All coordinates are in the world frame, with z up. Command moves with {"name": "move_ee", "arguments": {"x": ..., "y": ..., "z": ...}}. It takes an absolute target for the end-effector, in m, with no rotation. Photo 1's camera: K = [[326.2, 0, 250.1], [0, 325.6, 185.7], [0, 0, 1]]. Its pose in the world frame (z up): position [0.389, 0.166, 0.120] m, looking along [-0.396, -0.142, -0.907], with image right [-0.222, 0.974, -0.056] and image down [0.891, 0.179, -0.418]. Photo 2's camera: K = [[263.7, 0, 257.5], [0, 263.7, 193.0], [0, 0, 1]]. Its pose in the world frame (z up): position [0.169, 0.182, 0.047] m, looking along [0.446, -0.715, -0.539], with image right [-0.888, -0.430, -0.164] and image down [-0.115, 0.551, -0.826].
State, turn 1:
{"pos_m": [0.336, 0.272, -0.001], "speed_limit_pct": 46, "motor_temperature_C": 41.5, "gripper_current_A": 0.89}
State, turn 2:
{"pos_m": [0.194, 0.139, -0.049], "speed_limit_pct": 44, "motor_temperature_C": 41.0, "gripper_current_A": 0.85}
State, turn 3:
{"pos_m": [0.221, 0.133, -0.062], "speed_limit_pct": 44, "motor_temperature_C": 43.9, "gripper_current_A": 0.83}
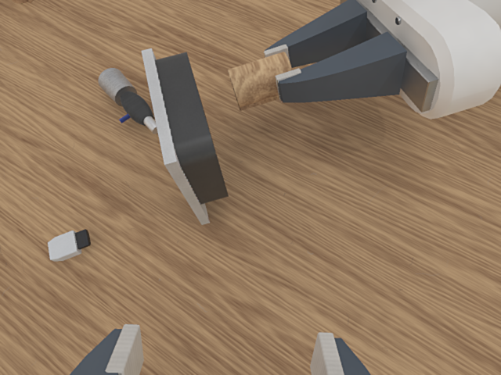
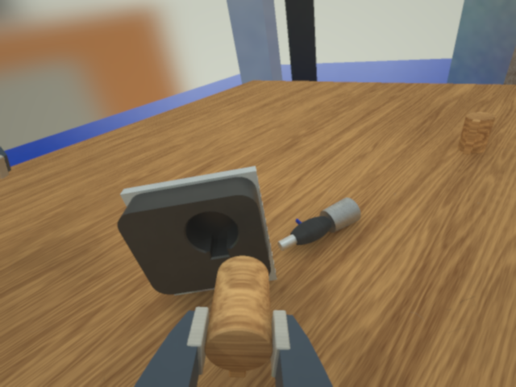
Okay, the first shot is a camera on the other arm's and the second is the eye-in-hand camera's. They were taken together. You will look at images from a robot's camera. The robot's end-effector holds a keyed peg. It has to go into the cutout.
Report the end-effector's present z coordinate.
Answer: -0.062
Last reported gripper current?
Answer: 0.83 A
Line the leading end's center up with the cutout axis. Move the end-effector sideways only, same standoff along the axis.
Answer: {"name": "move_ee", "arguments": {"x": 0.236, "y": 0.141, "z": -0.050}}
